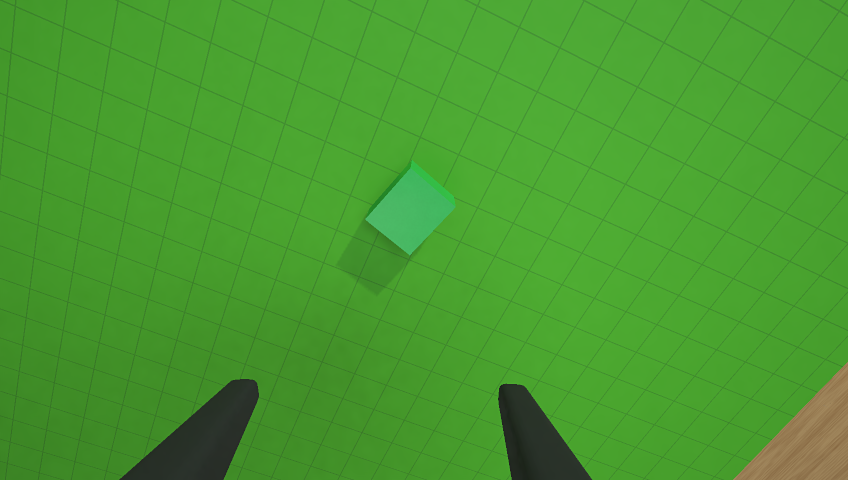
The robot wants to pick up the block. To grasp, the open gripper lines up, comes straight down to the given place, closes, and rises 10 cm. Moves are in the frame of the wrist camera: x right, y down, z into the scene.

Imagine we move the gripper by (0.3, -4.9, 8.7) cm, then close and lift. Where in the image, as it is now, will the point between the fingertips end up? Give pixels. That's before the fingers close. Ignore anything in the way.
(406, 203)

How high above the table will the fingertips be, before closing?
0.6 cm

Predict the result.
It's held firmly, and lifts cleanly.
